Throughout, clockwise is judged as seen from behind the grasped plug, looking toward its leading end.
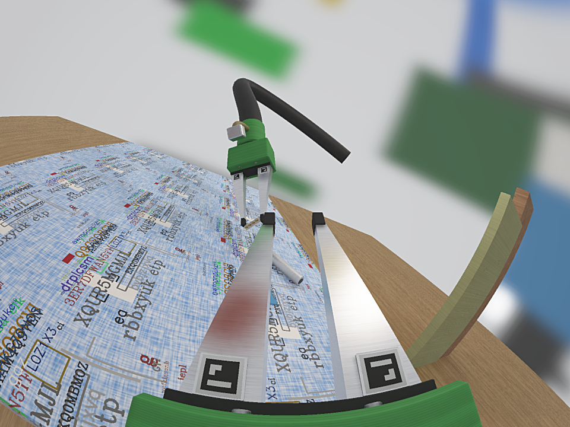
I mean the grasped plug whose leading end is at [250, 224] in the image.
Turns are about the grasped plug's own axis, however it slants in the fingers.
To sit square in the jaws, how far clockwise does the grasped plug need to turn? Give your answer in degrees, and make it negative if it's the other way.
-20
